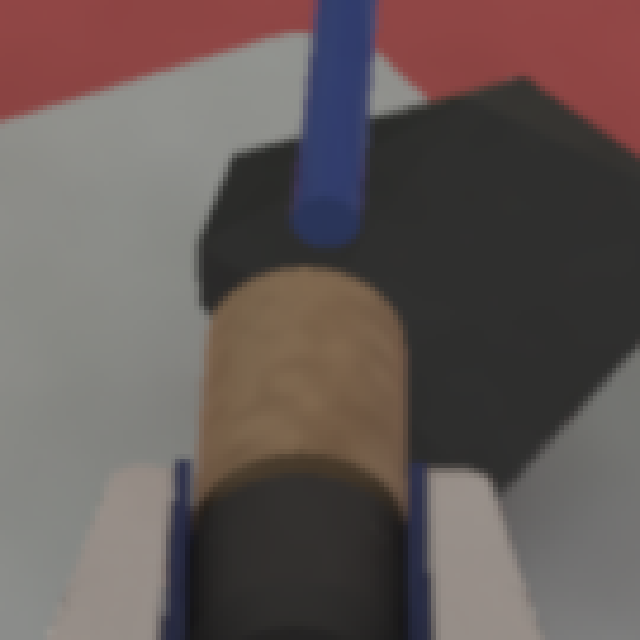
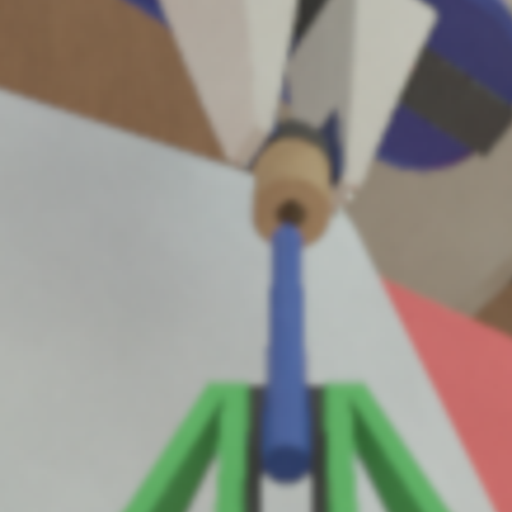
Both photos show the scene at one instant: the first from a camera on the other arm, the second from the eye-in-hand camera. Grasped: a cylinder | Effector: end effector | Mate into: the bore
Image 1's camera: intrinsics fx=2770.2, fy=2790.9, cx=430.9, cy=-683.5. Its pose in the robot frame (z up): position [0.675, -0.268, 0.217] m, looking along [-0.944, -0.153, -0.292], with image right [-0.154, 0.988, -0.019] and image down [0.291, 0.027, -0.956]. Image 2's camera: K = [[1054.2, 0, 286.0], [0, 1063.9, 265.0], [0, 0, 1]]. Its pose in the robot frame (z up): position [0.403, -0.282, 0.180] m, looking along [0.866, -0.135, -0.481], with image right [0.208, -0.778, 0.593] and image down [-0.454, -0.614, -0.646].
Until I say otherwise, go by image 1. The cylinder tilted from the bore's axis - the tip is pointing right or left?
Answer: Left
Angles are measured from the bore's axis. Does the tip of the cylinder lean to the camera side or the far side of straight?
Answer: It leans to the far side, by 5.9°.
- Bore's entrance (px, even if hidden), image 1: (304, 347)
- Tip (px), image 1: (325, 221)
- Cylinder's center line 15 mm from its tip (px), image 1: (341, 50)
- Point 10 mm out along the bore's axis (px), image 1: (308, 230)
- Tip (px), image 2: (286, 240)
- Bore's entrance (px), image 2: (291, 214)
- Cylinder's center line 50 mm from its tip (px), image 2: (286, 435)
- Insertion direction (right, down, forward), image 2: [0.01, -0.48, 0.87]
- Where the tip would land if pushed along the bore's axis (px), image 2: (287, 207)
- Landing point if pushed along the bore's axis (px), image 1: (323, 339)
